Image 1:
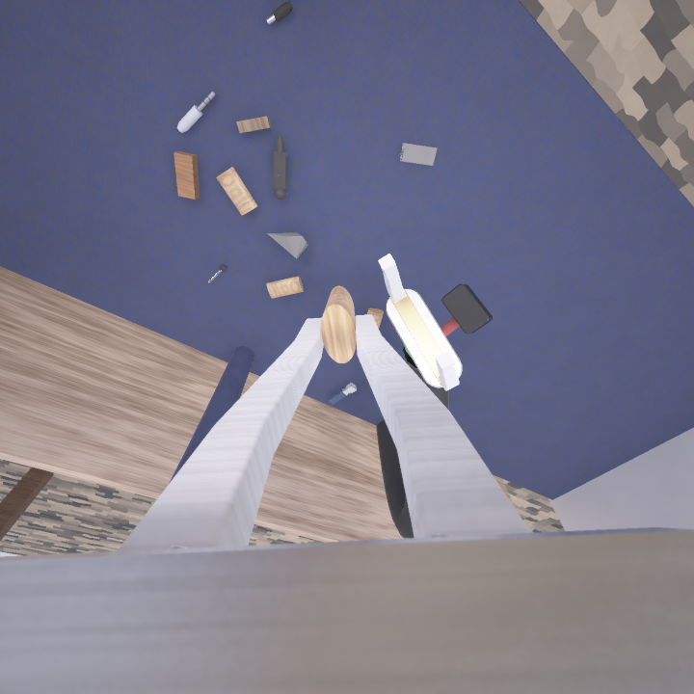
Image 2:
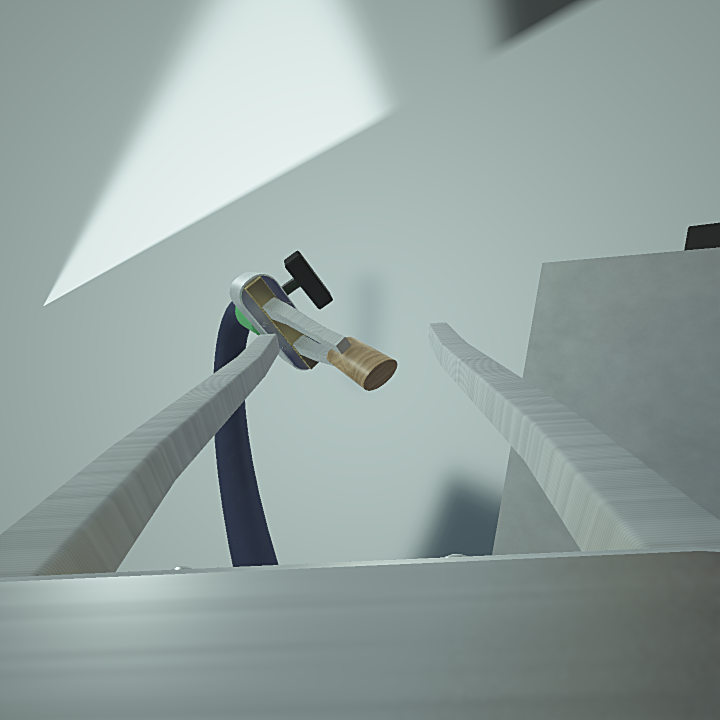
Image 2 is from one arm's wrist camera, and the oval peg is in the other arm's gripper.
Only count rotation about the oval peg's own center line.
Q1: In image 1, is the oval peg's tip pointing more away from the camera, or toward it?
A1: away
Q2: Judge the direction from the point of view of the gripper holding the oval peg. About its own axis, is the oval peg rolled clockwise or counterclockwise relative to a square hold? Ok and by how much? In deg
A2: counterclockwise, 5°
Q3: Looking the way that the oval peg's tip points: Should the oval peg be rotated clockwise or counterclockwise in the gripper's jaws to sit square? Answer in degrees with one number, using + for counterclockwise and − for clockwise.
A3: -5
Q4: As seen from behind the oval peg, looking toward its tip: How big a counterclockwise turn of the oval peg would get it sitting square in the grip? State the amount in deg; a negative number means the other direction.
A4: -5
